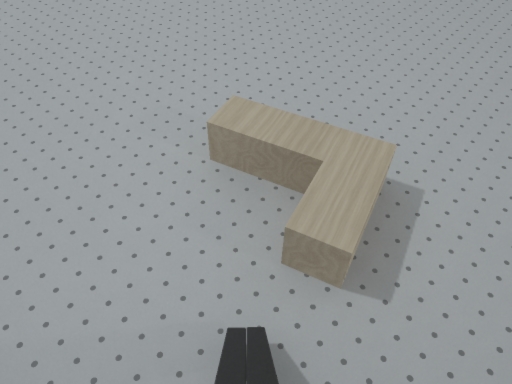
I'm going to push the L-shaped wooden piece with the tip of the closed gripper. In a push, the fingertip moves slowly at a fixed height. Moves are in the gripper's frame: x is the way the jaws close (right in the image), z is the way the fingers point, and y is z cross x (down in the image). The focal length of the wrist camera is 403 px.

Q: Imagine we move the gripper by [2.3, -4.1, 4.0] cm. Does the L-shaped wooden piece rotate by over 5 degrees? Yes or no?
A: No

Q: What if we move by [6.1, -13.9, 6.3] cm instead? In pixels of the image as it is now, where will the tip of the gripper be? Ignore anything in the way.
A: [361, 26]
